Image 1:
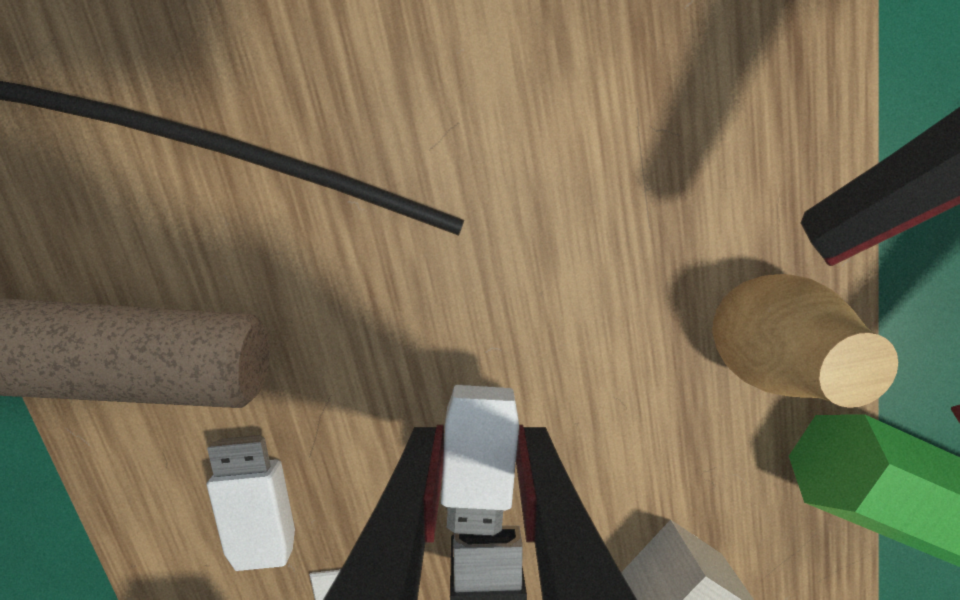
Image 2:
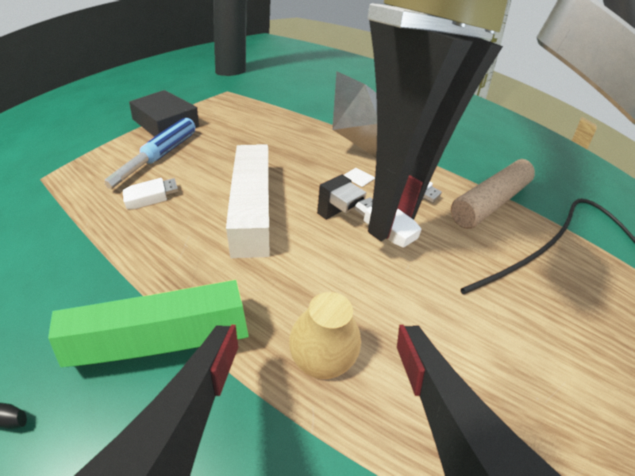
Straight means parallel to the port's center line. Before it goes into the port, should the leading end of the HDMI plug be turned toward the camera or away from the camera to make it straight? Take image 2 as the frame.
toward
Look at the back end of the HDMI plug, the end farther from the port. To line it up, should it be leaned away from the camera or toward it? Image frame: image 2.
Away
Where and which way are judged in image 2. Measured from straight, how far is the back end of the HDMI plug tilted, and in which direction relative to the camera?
3.0°, toward the camera
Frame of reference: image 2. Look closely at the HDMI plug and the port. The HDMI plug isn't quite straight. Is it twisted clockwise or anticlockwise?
clockwise
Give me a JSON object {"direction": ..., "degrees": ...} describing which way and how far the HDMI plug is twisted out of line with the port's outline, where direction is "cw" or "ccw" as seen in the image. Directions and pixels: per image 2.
{"direction": "cw", "degrees": 2.3}
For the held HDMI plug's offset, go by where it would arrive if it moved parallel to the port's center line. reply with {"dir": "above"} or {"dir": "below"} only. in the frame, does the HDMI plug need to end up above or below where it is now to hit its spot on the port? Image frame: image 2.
{"dir": "below"}
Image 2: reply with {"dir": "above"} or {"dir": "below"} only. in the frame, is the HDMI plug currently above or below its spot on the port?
{"dir": "above"}
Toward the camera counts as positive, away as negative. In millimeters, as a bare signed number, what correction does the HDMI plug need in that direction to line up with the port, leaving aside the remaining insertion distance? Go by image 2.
2.5
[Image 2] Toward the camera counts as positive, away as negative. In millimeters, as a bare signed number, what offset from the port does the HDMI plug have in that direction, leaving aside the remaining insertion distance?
-2.5
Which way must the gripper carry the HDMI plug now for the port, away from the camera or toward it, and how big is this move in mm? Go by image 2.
Toward the camera, 2.5 mm.
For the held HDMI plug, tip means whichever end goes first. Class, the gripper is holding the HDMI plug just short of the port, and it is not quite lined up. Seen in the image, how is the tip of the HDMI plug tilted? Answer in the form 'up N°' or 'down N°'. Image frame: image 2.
up 2.3°
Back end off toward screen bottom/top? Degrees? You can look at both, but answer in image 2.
Toward screen bottom, 2.3°
